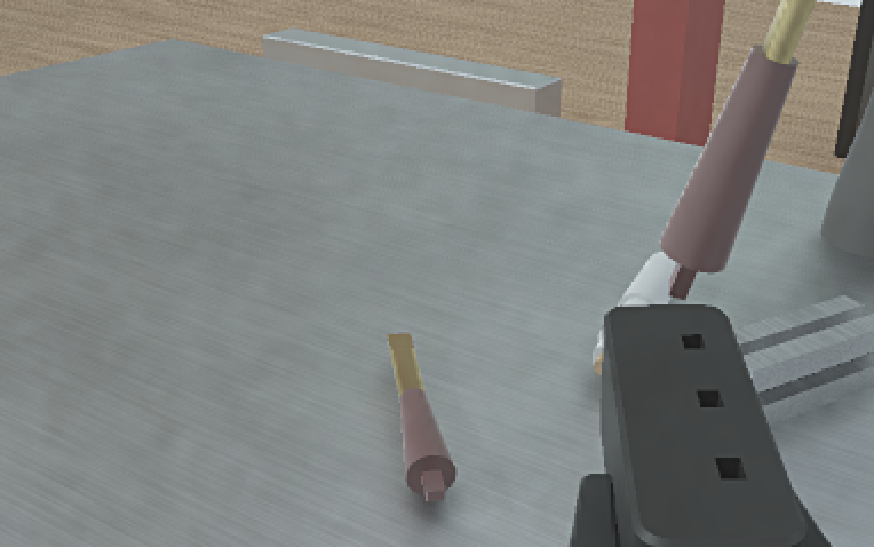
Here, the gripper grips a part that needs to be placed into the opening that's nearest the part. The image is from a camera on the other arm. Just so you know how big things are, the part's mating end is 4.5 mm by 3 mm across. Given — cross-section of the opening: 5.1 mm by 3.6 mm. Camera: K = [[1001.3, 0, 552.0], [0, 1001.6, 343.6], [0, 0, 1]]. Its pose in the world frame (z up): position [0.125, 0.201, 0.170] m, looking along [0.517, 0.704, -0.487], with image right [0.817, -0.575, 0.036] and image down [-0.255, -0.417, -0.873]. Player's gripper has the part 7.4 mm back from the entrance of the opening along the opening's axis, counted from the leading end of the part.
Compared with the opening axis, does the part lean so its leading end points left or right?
left

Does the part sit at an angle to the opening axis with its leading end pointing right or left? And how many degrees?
16° left

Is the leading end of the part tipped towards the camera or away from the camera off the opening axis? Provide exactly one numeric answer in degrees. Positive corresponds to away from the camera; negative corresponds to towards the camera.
3
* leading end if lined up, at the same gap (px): (696, 302)
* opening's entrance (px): (693, 341)
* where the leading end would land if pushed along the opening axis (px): (673, 330)
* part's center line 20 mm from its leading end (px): (719, 188)

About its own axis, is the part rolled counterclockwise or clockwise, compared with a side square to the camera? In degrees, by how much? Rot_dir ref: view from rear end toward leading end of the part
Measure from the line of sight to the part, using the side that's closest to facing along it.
Unclear from this view: probably between 7° counterclockwise and 47° counterclockwise. I'd look again from closer, or from another side.
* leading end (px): (676, 291)

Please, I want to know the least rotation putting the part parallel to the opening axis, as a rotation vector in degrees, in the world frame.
[-14, -10, 0]
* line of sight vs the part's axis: 62°

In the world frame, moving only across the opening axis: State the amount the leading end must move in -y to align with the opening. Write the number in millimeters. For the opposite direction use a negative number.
5.1

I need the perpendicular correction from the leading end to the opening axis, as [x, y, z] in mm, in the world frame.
[-0.1, -5.1, 0.1]

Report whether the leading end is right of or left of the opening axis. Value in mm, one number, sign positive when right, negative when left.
-3.4

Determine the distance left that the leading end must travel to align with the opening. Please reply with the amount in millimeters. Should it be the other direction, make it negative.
-3.4

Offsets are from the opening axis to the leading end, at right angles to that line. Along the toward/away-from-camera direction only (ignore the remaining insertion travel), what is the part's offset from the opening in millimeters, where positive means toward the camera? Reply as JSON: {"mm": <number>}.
{"mm": -3.7}

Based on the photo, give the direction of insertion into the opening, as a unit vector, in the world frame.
[0.03, -0.02, -1.00]

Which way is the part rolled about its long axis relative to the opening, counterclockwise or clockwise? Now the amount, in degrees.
Unclear from this view: probably between 32° clockwise and 8° counterclockwise. A closer look or another angle would help.
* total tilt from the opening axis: 17°
